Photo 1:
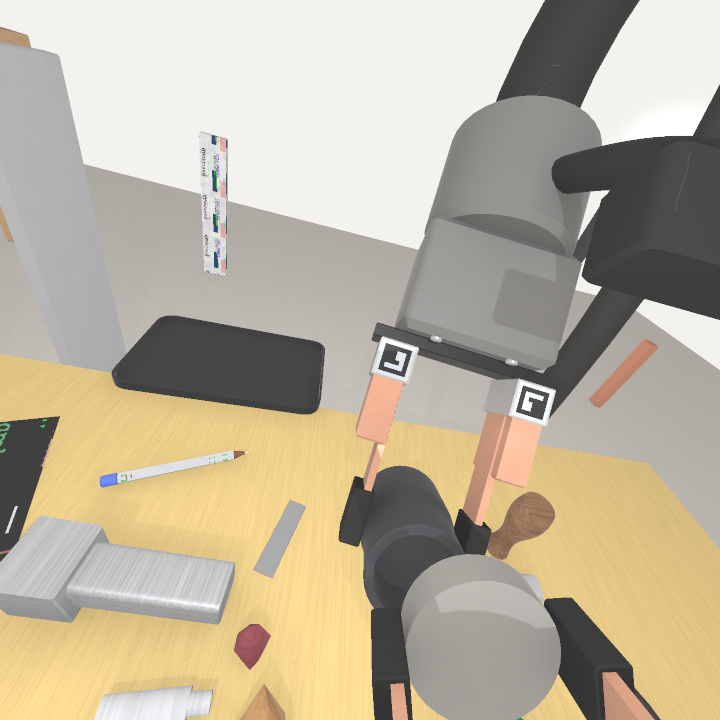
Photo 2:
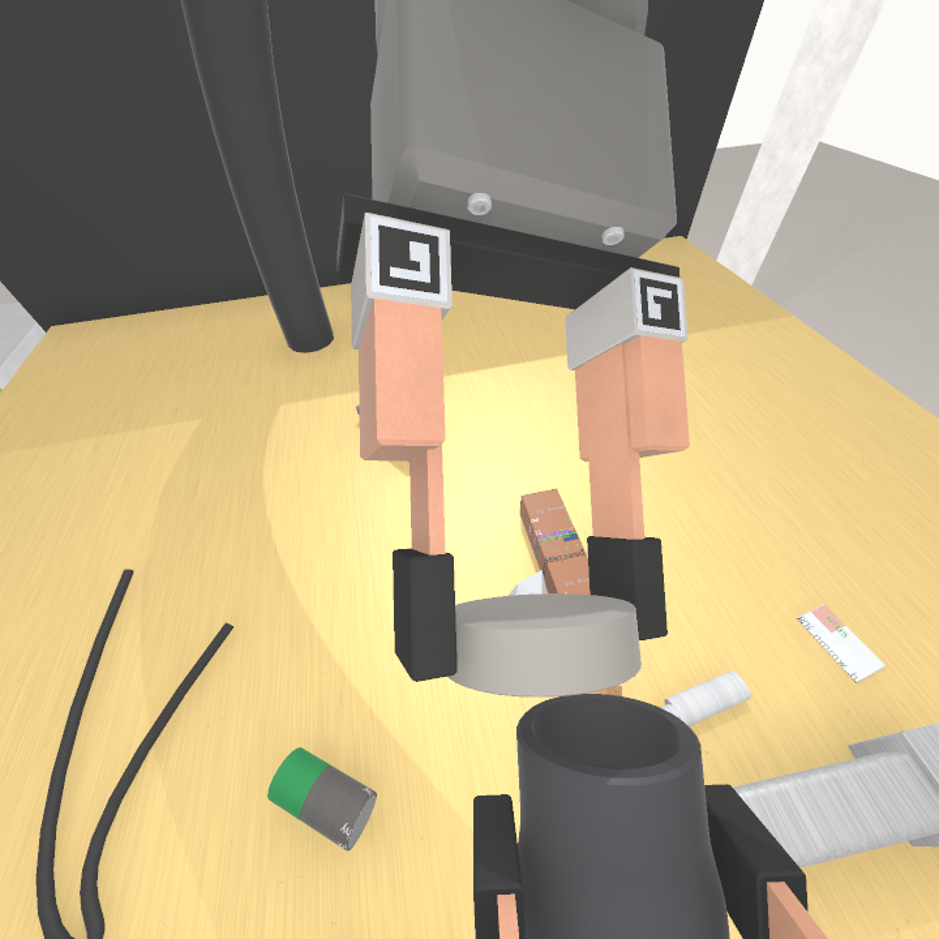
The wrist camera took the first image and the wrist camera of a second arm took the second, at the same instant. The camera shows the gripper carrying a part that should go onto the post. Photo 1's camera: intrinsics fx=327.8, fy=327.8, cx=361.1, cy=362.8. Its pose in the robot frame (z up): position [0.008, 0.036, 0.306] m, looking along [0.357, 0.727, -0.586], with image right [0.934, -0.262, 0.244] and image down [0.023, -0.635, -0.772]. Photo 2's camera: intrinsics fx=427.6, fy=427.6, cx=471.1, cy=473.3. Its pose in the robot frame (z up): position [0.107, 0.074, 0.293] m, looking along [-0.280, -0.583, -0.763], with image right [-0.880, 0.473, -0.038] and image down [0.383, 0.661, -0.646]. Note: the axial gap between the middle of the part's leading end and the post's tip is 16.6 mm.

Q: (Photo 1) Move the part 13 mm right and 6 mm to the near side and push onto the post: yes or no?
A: No. That move goes the wrong way. Swing the part's tail end 2° to the near side, pivoting on its leading end. Move the part 13 mm left and 6 mm to the near side. Then slide it straight on.
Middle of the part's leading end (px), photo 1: (469, 619)
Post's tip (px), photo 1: (417, 578)
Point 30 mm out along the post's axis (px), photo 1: (433, 649)
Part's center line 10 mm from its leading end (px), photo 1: (480, 648)
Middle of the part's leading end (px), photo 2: (538, 661)
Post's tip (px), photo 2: (603, 727)
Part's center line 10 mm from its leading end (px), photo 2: (535, 617)
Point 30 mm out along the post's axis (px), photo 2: (593, 598)
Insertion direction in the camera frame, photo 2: [0.04, 0.99, -0.10]
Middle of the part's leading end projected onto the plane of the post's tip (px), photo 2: (543, 735)
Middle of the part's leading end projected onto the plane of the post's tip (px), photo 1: (455, 584)

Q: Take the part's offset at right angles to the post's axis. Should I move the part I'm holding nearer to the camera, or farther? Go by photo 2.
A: I should move it farther.

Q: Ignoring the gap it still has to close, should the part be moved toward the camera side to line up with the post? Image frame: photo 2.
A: No
